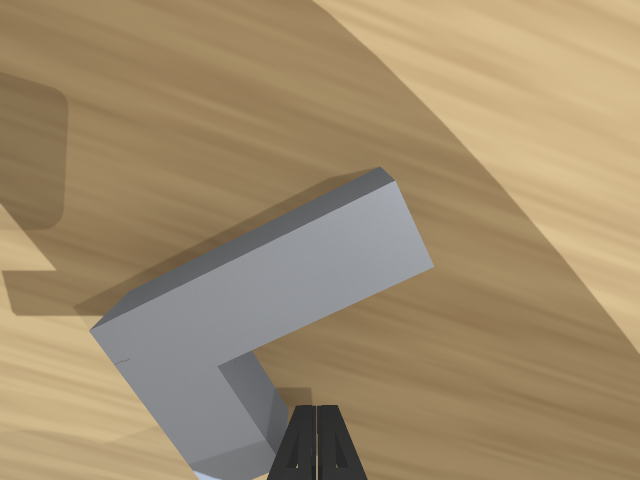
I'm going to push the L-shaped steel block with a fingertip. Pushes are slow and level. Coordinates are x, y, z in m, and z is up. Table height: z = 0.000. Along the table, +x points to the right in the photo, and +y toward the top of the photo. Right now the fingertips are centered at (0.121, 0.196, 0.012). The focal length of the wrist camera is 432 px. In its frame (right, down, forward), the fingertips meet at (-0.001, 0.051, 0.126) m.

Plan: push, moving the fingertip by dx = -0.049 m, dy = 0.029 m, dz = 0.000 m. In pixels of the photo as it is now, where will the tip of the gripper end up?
(133, 327)

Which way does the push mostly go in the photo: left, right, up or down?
left

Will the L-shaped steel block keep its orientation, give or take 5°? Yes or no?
No

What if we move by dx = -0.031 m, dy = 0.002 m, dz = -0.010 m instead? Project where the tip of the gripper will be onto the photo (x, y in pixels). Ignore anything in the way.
(218, 387)

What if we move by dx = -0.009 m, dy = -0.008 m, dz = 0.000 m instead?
(286, 439)

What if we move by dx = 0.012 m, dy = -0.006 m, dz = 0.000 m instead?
(358, 433)

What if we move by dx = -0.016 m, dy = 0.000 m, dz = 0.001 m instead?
(261, 420)
